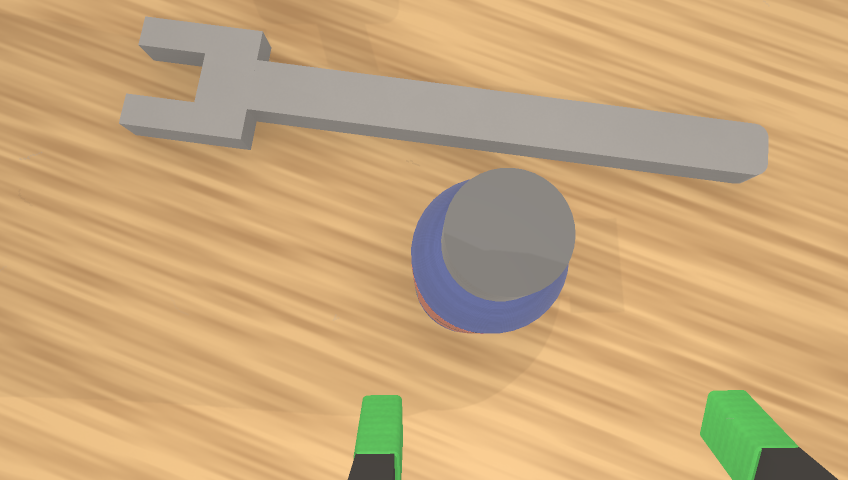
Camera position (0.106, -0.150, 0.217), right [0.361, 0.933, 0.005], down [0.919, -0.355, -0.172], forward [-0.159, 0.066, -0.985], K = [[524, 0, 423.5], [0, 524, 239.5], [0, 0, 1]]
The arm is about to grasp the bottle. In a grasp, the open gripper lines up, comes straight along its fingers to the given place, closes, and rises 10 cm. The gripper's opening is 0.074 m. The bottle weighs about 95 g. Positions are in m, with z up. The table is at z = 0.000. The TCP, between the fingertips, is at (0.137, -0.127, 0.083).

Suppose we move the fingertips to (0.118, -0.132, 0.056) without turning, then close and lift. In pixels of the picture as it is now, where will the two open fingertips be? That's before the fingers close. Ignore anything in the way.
(369, 349) and (614, 345)

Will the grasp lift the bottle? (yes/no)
no

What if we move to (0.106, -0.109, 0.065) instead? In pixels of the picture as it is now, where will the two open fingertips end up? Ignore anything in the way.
(424, 281) and (678, 278)

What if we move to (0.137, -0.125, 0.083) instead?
(410, 416) and (710, 412)

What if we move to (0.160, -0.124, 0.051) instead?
(442, 472) and (689, 469)

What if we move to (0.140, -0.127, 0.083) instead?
(407, 431) and (709, 427)
